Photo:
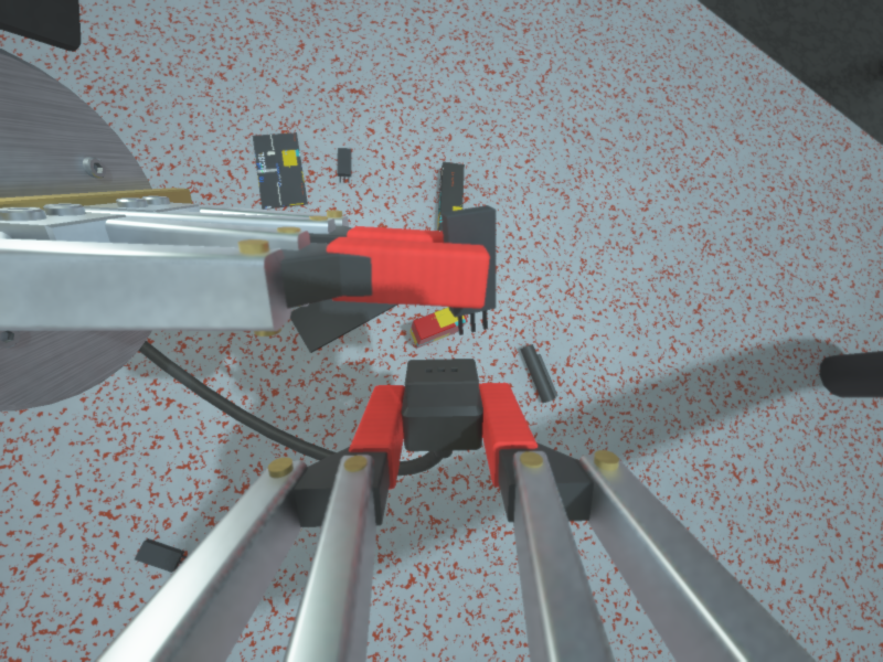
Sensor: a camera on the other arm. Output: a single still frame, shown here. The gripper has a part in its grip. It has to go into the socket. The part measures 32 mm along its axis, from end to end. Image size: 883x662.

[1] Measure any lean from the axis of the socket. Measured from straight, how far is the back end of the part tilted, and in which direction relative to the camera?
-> 6°, toward the camera

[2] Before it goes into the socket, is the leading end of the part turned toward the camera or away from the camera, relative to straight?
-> away

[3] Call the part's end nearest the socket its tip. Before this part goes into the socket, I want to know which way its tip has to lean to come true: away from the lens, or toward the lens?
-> Toward the lens

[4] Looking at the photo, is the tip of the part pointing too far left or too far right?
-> It's pointing too far right.

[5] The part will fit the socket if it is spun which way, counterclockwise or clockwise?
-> clockwise

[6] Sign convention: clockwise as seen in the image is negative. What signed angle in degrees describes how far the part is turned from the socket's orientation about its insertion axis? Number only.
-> 16

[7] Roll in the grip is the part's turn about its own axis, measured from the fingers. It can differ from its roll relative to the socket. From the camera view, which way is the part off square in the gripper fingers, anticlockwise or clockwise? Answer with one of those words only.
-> anticlockwise

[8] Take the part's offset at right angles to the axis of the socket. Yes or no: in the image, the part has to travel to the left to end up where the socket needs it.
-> Yes

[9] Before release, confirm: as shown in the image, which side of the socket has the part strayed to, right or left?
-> Right

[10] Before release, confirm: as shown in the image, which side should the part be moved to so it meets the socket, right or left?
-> Left

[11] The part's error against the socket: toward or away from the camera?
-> Away

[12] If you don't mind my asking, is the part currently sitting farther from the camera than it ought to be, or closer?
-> farther
